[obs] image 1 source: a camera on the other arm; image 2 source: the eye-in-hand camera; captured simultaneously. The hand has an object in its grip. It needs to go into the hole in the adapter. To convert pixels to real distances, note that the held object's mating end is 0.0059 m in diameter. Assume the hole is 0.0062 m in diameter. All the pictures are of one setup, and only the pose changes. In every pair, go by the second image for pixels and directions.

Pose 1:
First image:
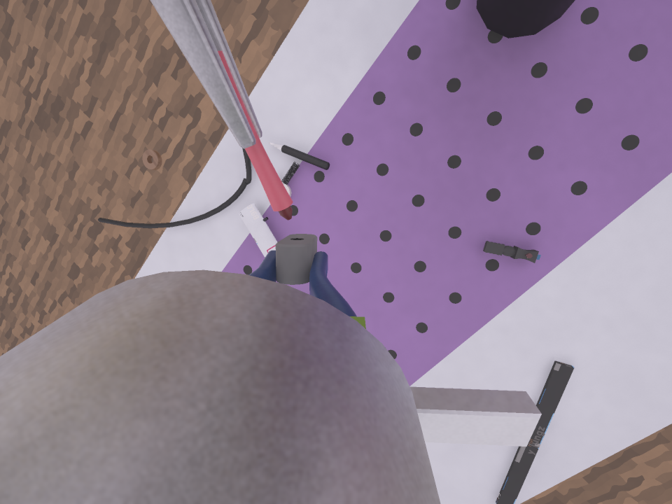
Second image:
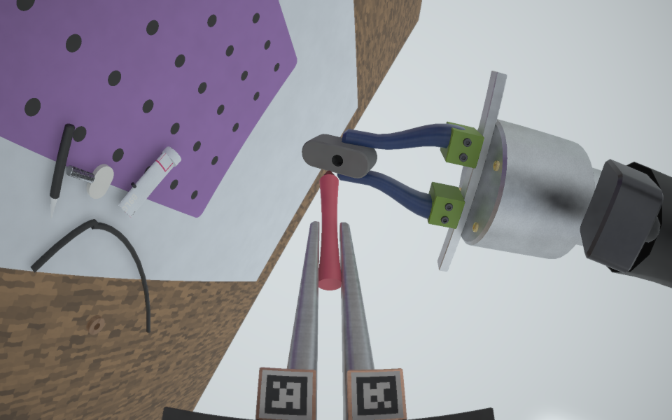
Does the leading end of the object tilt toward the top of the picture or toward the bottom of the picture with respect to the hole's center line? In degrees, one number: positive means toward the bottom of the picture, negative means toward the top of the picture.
-22.2
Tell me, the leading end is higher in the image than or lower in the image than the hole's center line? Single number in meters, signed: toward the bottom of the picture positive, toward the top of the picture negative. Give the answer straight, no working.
0.0034
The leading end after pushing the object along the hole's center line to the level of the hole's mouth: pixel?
(335, 166)

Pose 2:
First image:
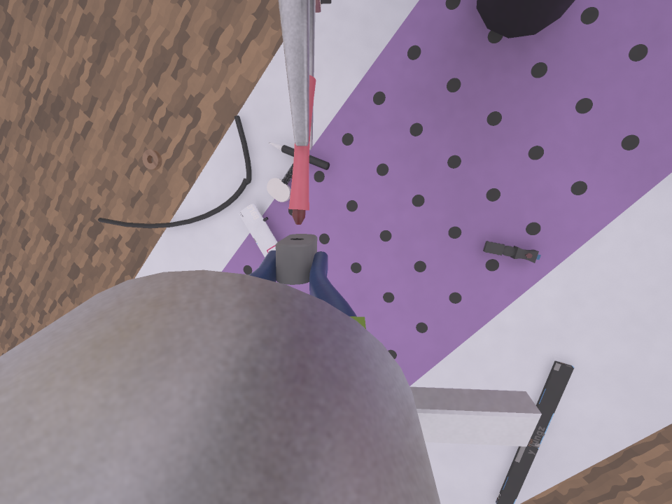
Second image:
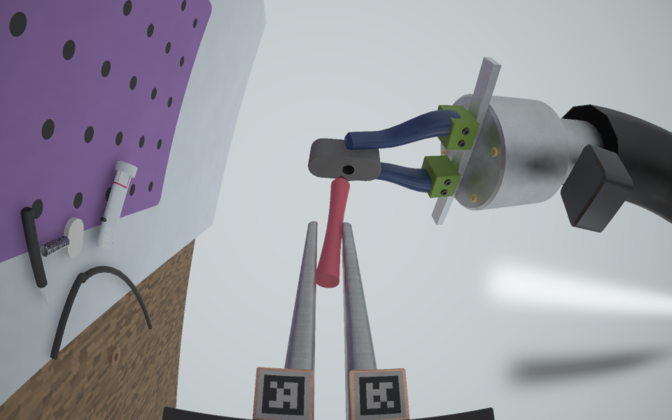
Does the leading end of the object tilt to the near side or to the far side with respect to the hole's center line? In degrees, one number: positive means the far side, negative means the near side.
2.6
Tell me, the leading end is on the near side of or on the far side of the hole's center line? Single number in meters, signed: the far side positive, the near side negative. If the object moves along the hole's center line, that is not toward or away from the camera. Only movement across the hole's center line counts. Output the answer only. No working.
-0.0003
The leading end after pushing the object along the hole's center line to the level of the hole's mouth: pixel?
(341, 169)

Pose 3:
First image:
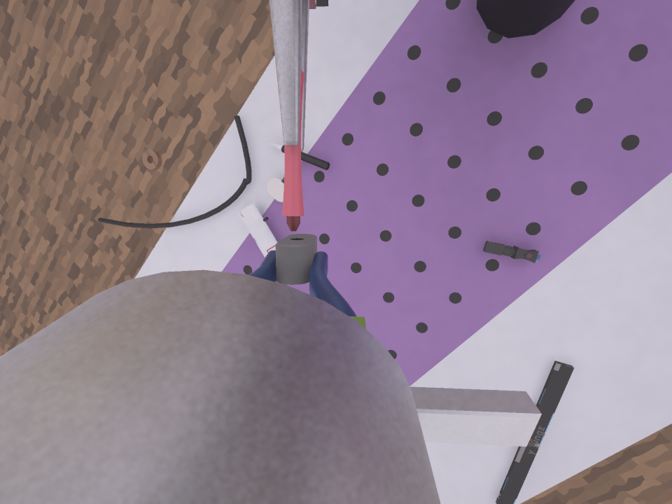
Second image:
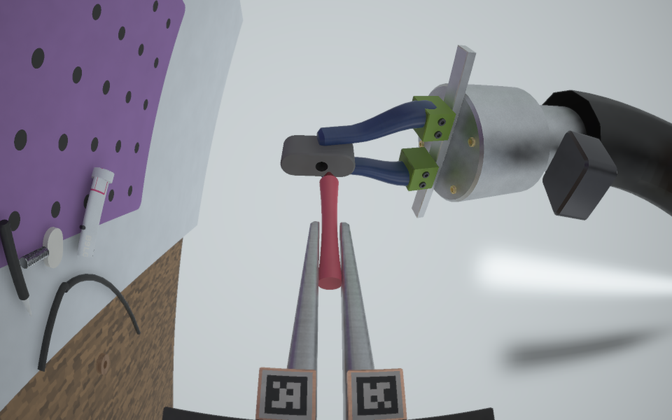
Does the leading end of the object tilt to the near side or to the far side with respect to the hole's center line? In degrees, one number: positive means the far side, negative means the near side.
0.0
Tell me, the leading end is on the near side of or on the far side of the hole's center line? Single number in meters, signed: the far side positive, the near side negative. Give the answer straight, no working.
0.0011
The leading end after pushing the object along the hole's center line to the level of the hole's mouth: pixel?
(328, 168)

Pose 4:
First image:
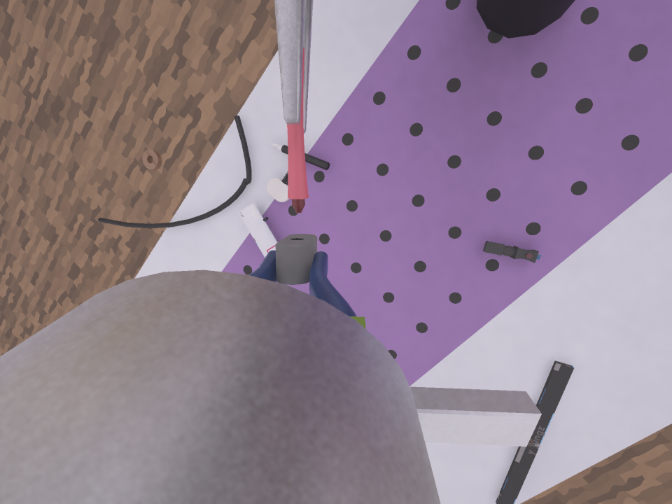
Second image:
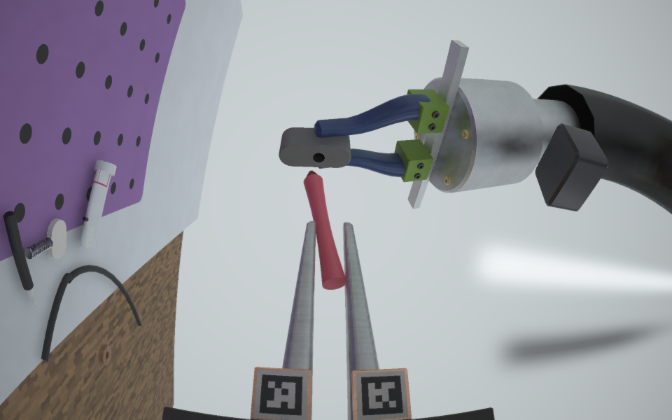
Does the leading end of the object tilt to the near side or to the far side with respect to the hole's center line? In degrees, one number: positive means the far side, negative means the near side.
-0.5
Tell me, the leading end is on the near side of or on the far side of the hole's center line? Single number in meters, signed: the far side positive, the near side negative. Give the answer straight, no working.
-0.0002
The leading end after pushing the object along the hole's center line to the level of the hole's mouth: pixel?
(312, 157)
